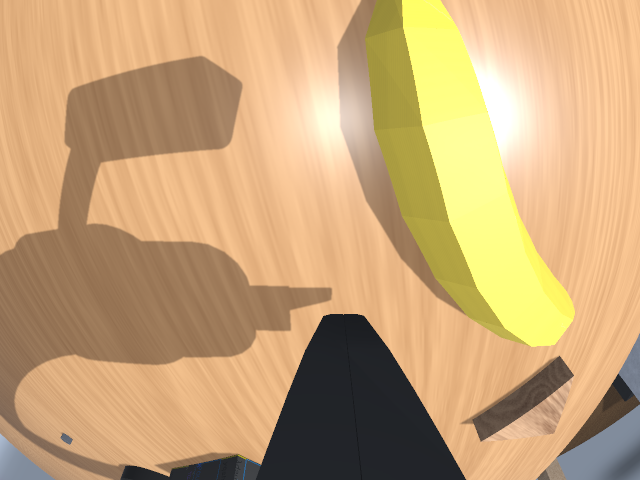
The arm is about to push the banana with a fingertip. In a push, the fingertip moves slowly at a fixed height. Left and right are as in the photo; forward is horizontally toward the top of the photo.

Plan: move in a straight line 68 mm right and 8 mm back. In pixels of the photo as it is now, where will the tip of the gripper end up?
(514, 323)

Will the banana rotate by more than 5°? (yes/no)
yes
